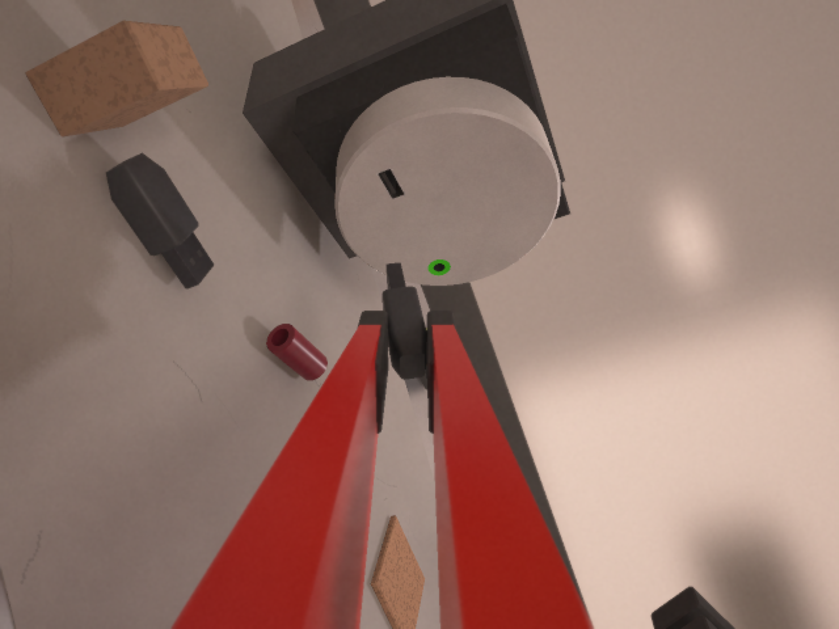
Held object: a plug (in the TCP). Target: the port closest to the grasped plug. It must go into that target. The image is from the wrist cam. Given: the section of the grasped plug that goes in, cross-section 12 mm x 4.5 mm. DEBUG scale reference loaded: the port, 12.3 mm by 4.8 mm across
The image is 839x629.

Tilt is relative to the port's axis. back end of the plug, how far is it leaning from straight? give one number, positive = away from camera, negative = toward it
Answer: -4°
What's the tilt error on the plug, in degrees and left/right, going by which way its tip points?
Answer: 6° left
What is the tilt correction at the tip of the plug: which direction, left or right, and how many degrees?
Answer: Right, 6°
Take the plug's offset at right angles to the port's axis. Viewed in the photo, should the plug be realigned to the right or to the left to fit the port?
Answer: Right
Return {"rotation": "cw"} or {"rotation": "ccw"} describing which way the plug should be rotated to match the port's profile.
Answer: {"rotation": "ccw"}
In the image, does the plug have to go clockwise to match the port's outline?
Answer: No.
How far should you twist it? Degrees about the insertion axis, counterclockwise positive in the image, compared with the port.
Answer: +23
